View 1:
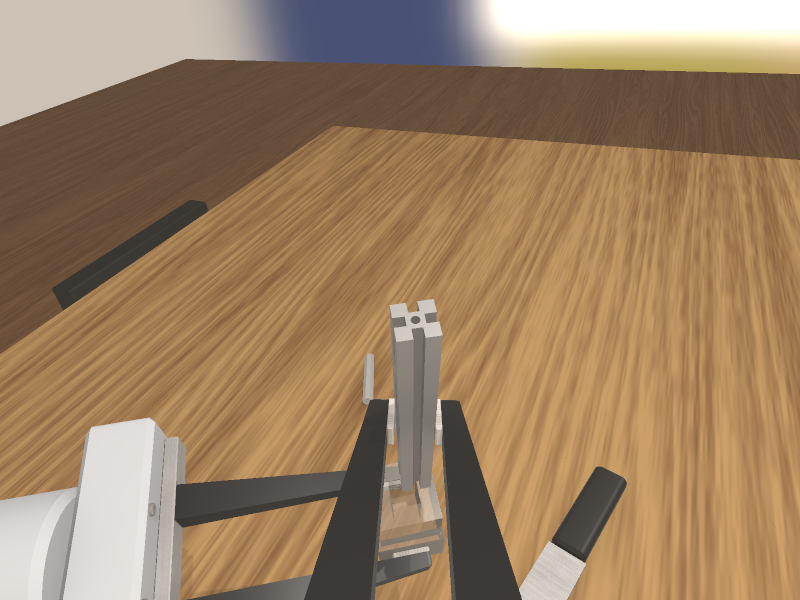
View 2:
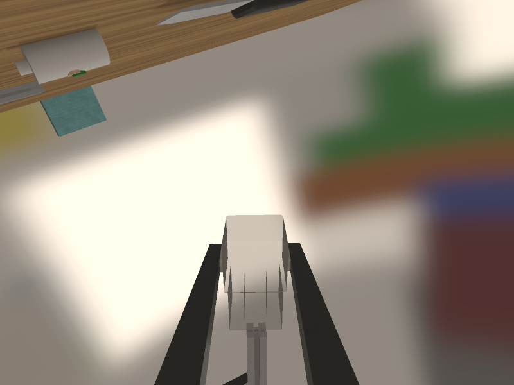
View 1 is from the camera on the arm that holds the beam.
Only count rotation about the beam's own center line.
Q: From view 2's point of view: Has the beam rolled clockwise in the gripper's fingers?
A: yes
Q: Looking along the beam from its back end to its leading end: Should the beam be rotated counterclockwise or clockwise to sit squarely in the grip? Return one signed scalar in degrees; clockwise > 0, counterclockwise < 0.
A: 10
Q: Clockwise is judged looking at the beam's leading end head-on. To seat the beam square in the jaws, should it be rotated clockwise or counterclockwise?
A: counterclockwise
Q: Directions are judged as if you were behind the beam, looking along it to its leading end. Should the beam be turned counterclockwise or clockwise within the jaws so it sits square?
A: clockwise
